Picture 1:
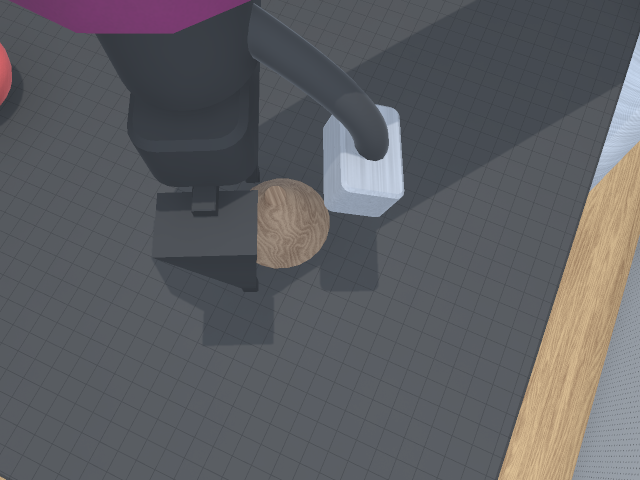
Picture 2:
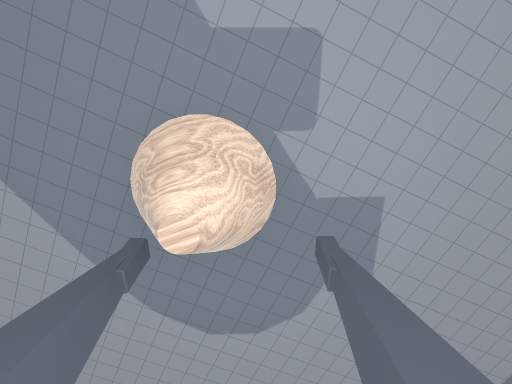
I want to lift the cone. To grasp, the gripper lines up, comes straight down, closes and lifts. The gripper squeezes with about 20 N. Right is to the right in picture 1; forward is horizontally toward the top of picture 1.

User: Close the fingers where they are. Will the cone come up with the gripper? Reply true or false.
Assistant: false
